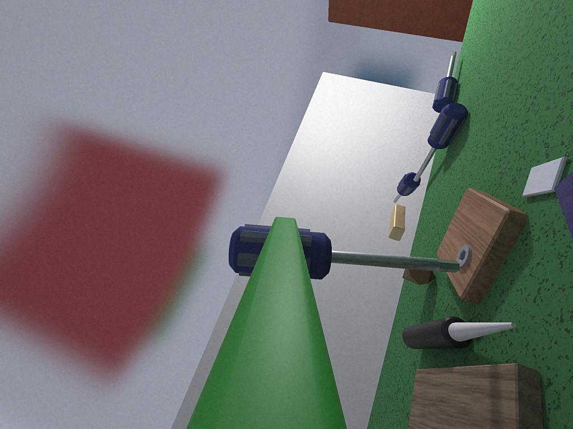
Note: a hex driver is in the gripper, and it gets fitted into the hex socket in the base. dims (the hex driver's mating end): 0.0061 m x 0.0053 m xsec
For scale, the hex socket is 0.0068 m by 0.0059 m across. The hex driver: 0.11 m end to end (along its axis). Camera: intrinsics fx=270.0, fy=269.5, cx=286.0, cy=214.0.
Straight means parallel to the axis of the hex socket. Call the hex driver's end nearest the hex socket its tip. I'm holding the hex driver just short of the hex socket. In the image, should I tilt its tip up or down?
Down
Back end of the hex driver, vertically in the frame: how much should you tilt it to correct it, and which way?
13°, up
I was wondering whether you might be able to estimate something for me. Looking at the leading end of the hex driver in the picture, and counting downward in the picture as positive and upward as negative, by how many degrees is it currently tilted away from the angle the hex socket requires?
-13°
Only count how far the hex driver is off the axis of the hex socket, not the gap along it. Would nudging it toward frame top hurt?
No
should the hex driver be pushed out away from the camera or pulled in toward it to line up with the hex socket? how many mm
pushed out away from the camera, 30.5 mm
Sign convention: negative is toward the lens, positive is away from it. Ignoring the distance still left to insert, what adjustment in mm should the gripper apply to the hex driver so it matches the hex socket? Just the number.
30.5
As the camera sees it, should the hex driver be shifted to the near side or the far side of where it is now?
the far side
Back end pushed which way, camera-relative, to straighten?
Away from the camera.
